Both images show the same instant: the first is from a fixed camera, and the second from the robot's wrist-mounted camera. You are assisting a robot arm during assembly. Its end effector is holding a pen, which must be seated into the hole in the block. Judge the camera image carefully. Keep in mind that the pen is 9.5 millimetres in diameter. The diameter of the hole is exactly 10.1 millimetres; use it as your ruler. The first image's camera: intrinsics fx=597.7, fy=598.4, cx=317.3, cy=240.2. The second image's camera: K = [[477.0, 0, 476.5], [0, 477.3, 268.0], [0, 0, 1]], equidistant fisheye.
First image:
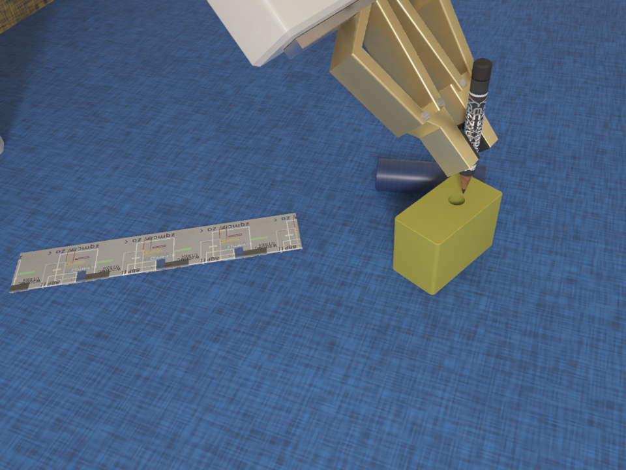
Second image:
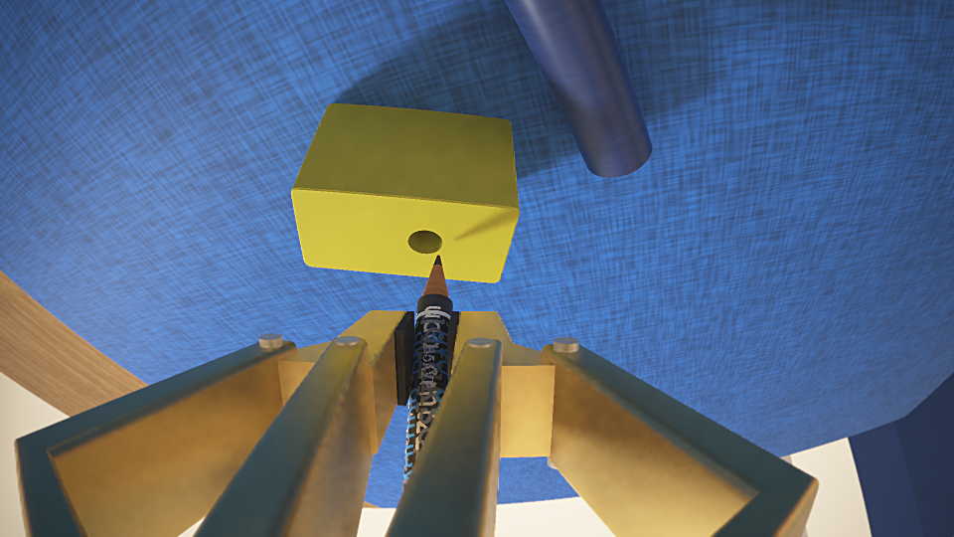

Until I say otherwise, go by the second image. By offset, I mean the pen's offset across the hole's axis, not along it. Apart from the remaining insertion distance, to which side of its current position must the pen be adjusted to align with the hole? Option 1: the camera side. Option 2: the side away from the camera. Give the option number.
1

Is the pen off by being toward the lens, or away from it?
Away from the lens, 1 mm.

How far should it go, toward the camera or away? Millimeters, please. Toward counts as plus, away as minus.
+1 mm

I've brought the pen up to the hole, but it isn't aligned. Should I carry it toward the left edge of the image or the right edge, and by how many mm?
The left edge, 4 mm

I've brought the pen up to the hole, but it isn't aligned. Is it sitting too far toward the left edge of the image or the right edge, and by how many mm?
The right edge, 4 mm

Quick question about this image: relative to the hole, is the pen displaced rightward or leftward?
It's displaced rightward.
